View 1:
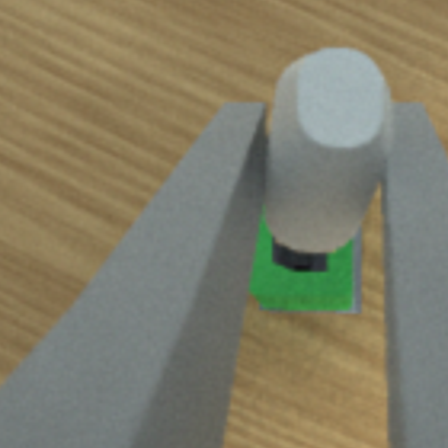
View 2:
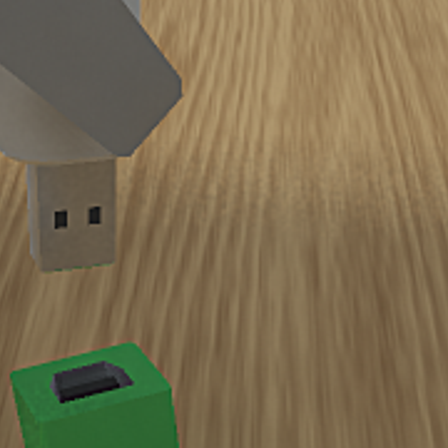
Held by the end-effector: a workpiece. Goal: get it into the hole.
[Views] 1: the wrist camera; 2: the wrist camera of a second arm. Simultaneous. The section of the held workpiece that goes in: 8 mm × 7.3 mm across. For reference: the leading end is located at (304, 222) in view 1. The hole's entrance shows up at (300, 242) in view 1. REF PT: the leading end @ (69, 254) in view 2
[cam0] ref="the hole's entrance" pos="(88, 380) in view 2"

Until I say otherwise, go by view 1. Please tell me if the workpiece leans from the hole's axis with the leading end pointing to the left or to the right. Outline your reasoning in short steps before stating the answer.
Leading end at (304, 222)
30 mm back along its center line: (328, 136)
If it were straight, that would be at (287, 165)
The difference has a component of 40.8 px to the right
At about 10.11 px/mm, that's 40.8 / 10.11 = 4.0 mm
Its tail end leans asin(4.0 / 30) = 8° that way, so its leading end points to the left
Final answer: Left

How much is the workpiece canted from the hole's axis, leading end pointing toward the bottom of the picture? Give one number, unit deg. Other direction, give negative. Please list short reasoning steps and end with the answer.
Leading end at (304, 222)
30 mm back along its center line: (328, 136)
If it were straight, that would be at (287, 165)
The difference has a component of 30.3 px toward the top of the picture
At about 9.78 px/mm, that's 30.3 / 9.78 = 3.1 mm
Its tail end leans asin(3.1 / 30) = 6° that way, so its leading end points toward the bottom of the picture
Final answer: 6
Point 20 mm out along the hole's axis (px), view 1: (290, 215)
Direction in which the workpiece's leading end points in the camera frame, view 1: [-0.11, 0.43, 0.90]
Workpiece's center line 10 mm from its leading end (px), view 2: (66, 162)
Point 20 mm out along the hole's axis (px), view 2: (57, 206)
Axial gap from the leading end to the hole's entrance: 15.2 mm
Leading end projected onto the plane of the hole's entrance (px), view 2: (92, 385)
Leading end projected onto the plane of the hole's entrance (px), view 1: (310, 241)

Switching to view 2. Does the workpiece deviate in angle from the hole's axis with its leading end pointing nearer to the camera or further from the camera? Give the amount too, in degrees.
Further, 6°
